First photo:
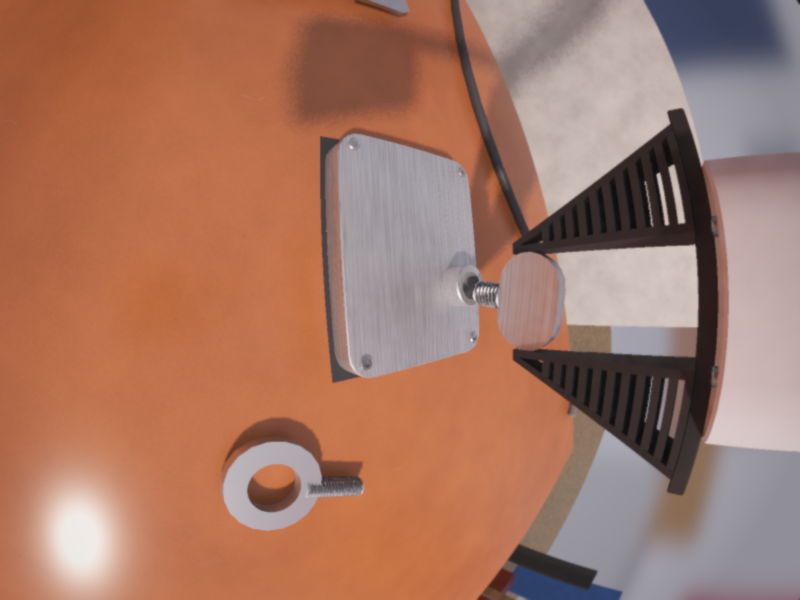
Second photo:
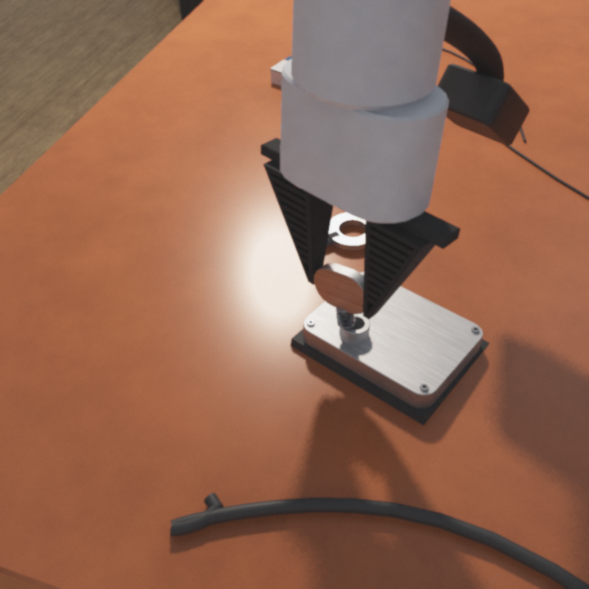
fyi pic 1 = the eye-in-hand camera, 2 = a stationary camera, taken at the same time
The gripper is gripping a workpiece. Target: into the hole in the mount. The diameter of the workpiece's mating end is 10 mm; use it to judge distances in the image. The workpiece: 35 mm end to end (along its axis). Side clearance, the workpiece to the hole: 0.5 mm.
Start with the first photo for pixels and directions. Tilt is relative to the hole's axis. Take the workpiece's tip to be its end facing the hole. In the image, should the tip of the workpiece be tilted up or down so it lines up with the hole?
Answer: down
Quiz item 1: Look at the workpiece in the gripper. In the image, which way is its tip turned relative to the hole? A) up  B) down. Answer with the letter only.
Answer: A
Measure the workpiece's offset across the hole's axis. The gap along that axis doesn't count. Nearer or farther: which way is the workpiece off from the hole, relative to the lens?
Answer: Farther
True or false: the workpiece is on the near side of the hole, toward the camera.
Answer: False
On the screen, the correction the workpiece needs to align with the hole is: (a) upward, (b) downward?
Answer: (a) upward
